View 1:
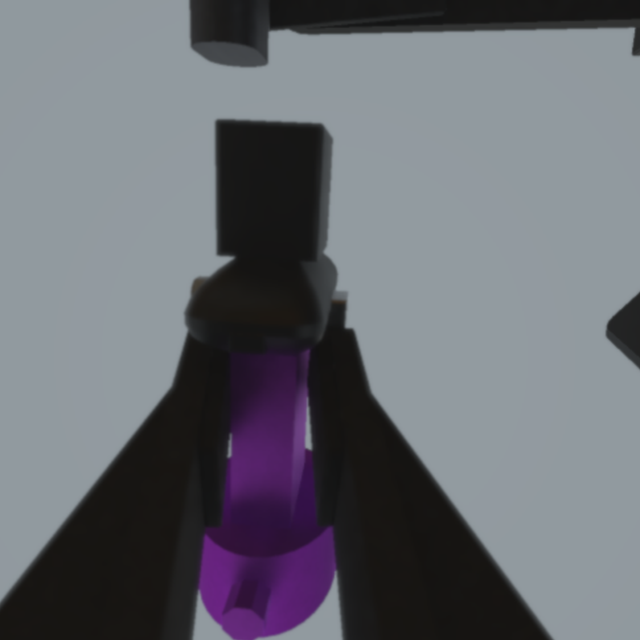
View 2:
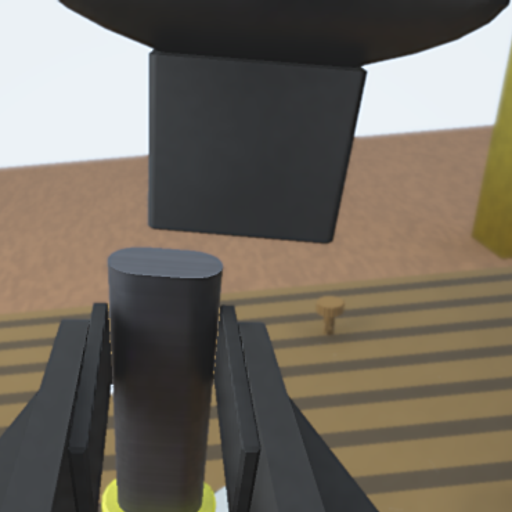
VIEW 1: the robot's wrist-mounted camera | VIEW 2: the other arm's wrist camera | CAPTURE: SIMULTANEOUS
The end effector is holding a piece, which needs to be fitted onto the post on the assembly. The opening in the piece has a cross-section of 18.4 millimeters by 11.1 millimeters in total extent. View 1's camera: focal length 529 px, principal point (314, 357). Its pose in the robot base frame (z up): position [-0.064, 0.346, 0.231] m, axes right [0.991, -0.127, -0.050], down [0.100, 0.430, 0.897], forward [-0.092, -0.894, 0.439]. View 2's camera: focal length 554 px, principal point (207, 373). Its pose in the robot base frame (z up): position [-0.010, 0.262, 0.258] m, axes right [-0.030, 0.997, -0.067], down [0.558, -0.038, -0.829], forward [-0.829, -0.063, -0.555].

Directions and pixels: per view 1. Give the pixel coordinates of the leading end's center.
(280, 128)
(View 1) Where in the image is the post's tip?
(231, 55)
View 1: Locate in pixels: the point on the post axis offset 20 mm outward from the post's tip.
(231, 185)
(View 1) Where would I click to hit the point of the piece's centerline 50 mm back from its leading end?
(272, 432)
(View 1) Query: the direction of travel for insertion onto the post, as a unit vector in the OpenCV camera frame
[0.05, -0.95, -0.31]
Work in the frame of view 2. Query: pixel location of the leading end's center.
(240, 216)
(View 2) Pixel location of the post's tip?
(165, 261)
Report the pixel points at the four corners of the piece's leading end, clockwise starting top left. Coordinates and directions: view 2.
(162, 192), (320, 205), (334, 246), (146, 229)
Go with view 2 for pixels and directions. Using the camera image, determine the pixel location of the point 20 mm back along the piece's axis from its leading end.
(259, 31)
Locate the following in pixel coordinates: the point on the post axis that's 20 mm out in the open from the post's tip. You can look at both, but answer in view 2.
(168, 121)
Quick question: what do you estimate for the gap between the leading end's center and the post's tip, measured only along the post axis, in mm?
11.4 mm
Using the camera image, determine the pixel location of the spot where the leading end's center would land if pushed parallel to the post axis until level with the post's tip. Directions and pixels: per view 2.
(232, 297)
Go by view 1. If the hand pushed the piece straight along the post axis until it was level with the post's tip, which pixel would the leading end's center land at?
(283, 41)
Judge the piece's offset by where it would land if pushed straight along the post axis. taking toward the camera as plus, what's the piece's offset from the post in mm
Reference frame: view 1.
+12.3 mm
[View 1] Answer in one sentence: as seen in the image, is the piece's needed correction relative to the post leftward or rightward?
Its needed correction is leftward.
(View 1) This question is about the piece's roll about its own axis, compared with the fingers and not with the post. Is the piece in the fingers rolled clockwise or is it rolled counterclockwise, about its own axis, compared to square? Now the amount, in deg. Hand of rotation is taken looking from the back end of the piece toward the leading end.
counterclockwise, 10 degrees
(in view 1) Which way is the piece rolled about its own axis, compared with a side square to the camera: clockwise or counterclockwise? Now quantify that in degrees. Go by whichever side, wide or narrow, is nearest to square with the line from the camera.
counterclockwise, 9 degrees
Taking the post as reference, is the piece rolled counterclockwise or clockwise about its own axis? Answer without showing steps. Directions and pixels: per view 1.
clockwise
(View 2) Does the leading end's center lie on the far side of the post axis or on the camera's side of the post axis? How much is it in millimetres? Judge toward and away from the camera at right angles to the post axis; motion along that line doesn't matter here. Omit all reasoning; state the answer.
camera's side, 10.5 mm
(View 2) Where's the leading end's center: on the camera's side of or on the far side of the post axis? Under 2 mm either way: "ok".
camera's side
